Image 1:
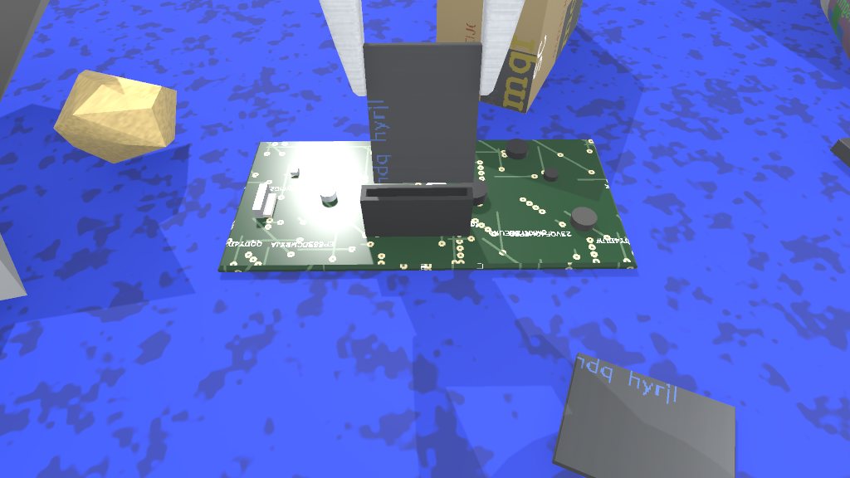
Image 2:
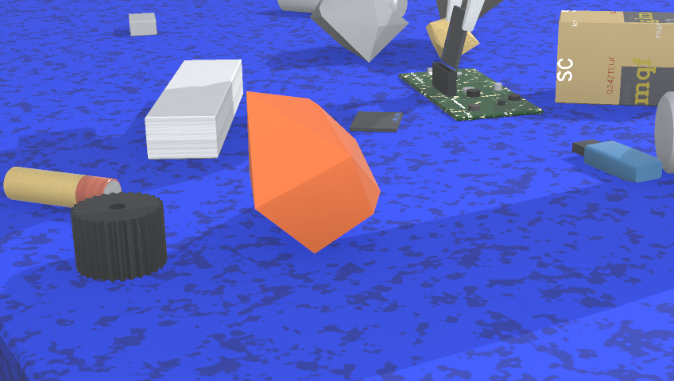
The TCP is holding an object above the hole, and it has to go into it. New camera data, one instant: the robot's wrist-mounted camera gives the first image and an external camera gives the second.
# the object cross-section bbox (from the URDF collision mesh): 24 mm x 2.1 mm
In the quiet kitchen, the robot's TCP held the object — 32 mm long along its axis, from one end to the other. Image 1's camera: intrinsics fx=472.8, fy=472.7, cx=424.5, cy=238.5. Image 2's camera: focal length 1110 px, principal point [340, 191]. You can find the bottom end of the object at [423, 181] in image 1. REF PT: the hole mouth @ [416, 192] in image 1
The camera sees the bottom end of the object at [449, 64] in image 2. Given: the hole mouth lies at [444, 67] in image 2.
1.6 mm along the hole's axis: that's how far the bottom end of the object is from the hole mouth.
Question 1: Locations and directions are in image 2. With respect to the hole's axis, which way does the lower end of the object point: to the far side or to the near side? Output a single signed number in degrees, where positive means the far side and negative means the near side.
-5
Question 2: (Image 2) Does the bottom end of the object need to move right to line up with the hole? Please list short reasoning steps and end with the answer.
Lower end at [449, 64], hole at [444, 67]
Gap along the axis ≈ 1.6 mm
Pushed straight in, it lands at [448, 67]
Its miss has a component of 4.6 px right
Scale that way ≈ 1.78 px/mm
Offset = 4.6 / 1.78 = 2.6 mm
So: No
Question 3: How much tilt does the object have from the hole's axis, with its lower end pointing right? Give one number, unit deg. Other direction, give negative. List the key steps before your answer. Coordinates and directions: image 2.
Lower end at [449, 64]
30 mm back along its center line: [461, 12]
If it were straight, that would be at [449, 11]
The difference has a component of 12.4 px right
At about 1.81 px/mm, that's 12.4 / 1.81 = 6.9 mm
Its back end leans asin(6.9 / 30) = 13° that way, so its lower end points left
So: -13
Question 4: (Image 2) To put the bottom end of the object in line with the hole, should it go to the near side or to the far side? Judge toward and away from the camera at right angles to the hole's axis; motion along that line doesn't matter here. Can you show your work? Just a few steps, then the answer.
Image 2: lower end at [449, 64], hole at [444, 67]
Image 1: lower end at [423, 181], hole at [416, 192]
Let g be the gap along the axis, d the offset away from image 2's camera, and s the offset to the right in image 2
s ≈ 2.6 mm
In image 2 it looks 1.4 mm out along the axis: 0.98 g + 0.22 d = 1.4
In image 1 it looks 1.7 mm across the axis (right is positive): -0.94 d + 0.35 s = 1.7
Solving: g = 1.6 mm, d = -0.8 mm
So: Far side
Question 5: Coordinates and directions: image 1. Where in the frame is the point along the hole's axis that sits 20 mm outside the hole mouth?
[415, 125]
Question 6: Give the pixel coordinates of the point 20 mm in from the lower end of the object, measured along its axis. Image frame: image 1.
[423, 101]
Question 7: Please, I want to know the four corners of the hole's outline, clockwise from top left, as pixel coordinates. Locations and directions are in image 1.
[366, 188], [467, 187], [467, 195], [365, 196]
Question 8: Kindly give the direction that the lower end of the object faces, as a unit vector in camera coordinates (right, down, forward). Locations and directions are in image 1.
[0.00, 0.80, 0.61]
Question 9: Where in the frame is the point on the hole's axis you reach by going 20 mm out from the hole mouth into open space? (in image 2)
[444, 32]
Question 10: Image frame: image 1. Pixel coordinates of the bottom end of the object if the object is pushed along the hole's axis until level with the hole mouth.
[423, 185]
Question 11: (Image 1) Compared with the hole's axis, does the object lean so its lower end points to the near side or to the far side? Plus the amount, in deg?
14 deg to the near side
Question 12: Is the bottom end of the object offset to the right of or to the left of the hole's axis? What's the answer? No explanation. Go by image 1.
Right
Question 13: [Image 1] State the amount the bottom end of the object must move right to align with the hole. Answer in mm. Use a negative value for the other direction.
-1.7
